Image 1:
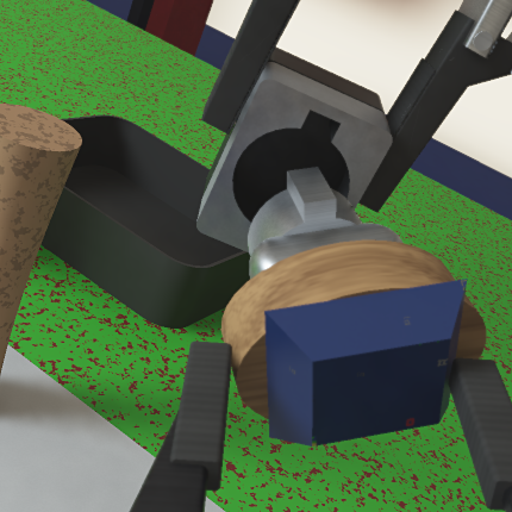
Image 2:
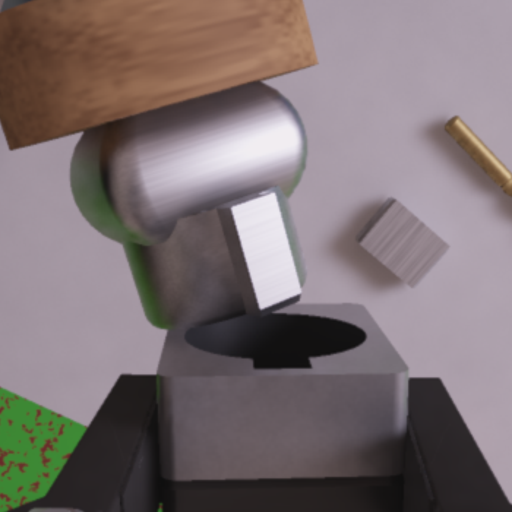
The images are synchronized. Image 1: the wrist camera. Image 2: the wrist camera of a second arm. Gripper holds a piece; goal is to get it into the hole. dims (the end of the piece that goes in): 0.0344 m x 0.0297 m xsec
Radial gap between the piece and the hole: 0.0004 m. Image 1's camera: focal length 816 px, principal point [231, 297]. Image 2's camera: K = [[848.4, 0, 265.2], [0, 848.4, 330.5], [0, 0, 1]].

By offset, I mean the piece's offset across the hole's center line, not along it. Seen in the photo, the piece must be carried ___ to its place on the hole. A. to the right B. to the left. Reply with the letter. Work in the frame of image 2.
A

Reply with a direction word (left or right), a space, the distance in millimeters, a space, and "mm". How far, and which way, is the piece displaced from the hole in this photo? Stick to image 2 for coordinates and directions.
left 8.0 mm

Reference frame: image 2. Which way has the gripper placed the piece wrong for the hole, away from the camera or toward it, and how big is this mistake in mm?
Away from the camera, 9.4 mm.

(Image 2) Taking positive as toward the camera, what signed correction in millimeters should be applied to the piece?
+9.4 mm

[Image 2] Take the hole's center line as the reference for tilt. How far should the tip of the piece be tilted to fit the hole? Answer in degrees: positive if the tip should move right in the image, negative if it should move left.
-15°
